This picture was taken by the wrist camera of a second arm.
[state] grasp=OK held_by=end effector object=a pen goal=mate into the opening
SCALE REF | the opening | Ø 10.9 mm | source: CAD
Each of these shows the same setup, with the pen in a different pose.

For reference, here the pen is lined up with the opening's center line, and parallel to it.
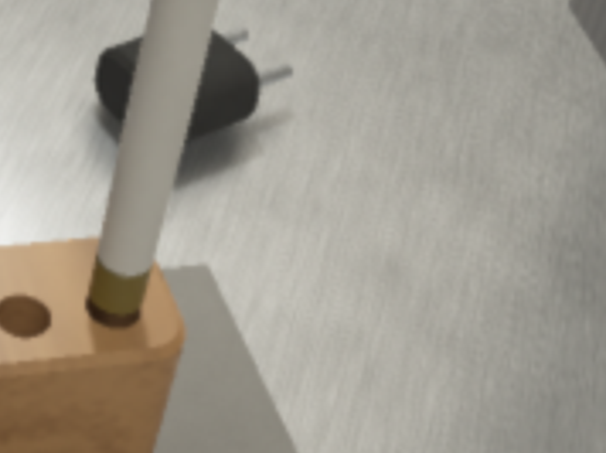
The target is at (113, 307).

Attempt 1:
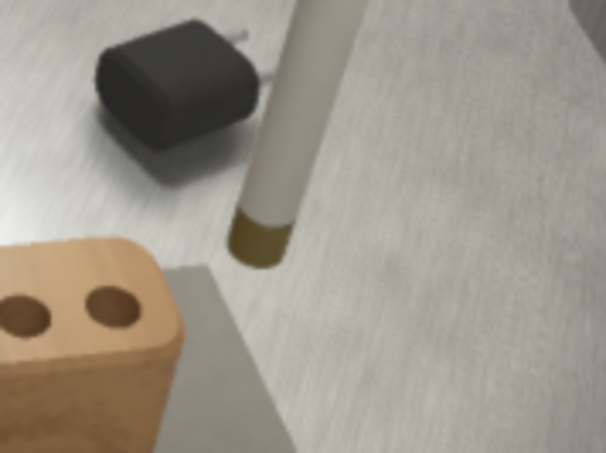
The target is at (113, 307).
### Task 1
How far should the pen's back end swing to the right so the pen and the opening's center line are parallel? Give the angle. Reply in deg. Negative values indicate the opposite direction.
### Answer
0
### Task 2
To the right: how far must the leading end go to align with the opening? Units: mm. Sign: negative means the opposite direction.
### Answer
-22
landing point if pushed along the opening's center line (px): (229, 331)
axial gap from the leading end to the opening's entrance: 21 mm

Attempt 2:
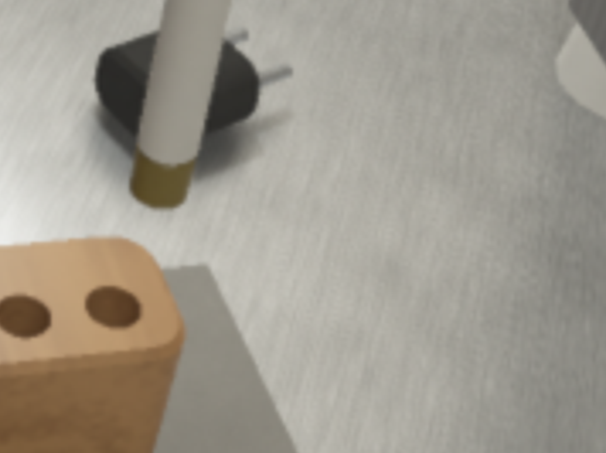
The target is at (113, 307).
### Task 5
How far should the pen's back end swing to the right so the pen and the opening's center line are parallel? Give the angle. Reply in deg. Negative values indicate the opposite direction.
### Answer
1
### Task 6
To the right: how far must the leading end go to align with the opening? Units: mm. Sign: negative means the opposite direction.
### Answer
-3
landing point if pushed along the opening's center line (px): (131, 302)
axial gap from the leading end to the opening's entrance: 28 mm

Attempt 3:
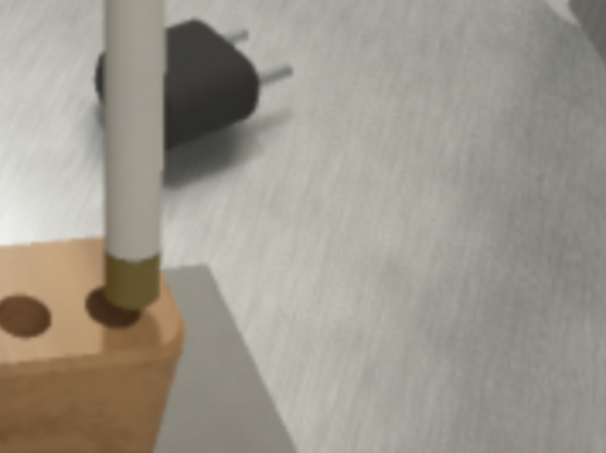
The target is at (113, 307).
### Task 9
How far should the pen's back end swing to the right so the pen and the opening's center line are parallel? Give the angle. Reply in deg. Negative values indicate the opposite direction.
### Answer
11
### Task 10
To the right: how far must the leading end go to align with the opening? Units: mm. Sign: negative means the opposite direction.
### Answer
-3
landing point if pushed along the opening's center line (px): (128, 309)
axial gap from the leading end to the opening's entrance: 3 mm

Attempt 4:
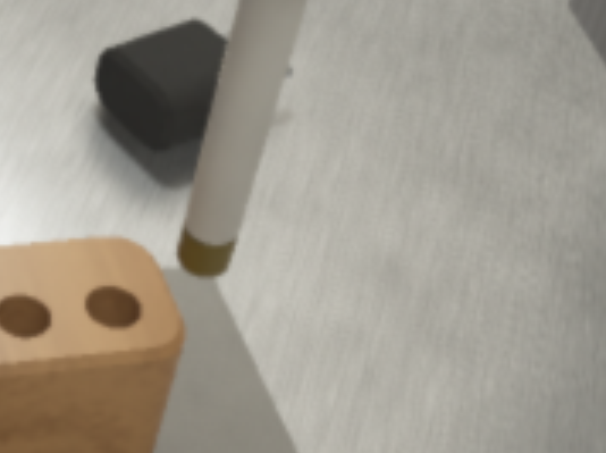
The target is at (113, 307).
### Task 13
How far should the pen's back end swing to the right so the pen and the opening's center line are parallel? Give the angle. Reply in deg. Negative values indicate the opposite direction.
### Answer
1
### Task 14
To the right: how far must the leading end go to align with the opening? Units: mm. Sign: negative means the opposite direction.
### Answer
-14
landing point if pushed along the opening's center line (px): (199, 271)
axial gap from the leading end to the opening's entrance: 3 mm

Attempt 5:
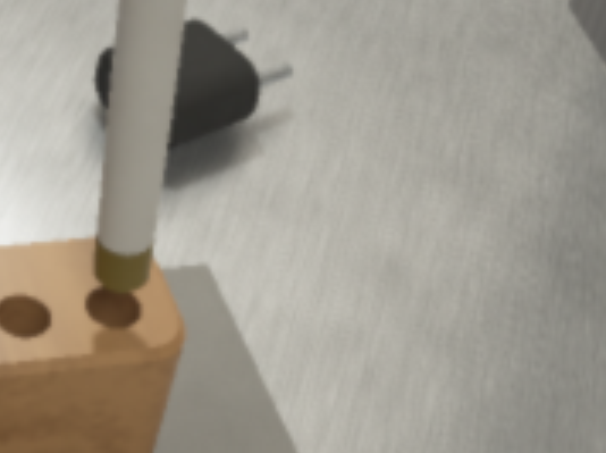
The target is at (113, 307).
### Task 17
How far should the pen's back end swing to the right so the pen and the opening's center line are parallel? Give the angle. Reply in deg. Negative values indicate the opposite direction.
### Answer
4
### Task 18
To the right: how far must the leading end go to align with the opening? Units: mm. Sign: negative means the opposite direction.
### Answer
0
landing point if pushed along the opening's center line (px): (113, 307)
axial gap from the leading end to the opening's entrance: 9 mm
